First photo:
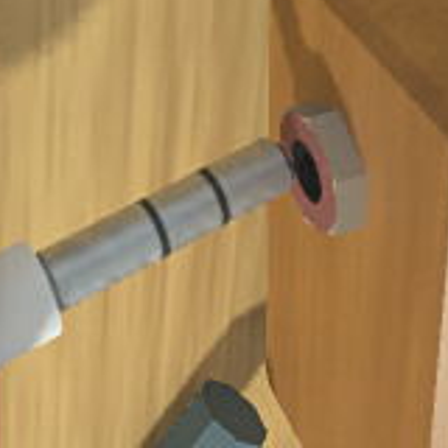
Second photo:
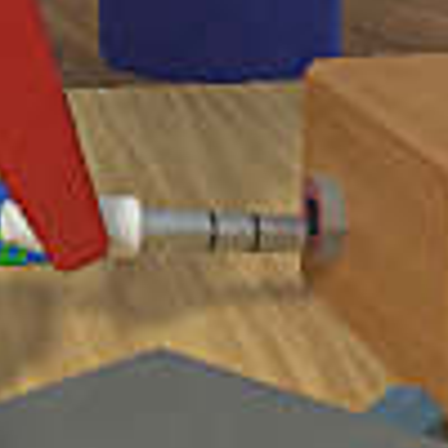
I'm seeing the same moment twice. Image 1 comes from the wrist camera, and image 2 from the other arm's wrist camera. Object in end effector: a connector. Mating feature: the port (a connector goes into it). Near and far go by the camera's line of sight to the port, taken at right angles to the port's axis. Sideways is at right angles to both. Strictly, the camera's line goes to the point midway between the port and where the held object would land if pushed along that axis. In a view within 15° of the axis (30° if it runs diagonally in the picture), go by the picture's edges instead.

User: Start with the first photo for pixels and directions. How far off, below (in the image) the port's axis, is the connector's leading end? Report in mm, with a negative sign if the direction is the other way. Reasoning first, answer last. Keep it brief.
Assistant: Tip at (282, 160), port at (306, 171)
Gap along the axis ≈ 1.5 mm
Pushed straight in, it lands at (294, 156)
Its miss has a component of 18.0 px toward the top of the picture
Scale that way ≈ 9.47 px/mm
Offset = 18.0 / 9.47 = 1.9 mm
Answer: -1.9
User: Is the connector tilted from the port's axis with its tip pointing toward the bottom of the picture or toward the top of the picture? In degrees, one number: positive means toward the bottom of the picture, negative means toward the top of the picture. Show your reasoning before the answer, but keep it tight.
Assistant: Tip at (282, 160)
30 mm back along its center line: (40, 286)
If it were straight, that would be at (24, 241)
The difference has a component of 47.7 px toward the bottom of the picture
At about 10.34 px/mm, that's 47.7 / 10.34 = 4.6 mm
Its rear end leans asin(4.6 / 30) = 9° that way, so its tip points toward the top of the picture
Answer: -9
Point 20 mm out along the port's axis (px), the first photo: (137, 225)
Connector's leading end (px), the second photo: (304, 235)
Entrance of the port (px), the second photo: (312, 217)
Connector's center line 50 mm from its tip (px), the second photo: (10, 222)
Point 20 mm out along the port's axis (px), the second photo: (195, 225)
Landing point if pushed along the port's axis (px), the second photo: (312, 234)
